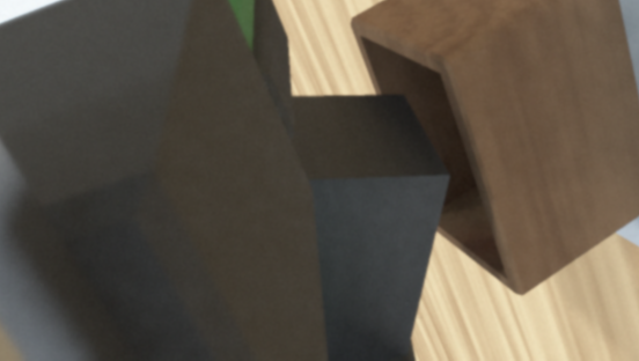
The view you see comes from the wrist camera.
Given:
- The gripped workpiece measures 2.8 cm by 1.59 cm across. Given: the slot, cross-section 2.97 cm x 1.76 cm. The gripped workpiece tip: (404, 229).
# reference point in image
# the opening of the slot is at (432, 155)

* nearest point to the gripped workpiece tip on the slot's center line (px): (380, 187)
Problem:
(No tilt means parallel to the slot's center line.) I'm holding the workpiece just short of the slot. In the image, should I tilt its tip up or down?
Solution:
Up
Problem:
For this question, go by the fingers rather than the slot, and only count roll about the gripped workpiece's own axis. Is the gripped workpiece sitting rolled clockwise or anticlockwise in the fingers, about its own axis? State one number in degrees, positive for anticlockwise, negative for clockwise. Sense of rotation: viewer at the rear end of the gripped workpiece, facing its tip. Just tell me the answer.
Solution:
-8
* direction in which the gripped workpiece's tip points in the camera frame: [0.99, -0.01, 0.17]
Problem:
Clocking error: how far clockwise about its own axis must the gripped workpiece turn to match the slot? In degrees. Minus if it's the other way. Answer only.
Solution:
-11
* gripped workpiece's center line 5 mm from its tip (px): (364, 230)
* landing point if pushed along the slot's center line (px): (456, 196)
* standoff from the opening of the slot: 7.7 mm
